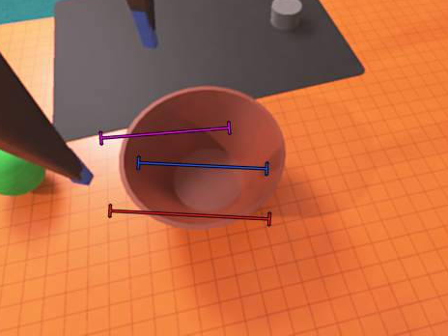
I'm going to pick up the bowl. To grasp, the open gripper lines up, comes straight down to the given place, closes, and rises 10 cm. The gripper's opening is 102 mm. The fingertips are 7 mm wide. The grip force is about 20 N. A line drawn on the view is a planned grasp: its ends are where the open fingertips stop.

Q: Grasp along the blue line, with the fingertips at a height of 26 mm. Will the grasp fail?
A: Yes.
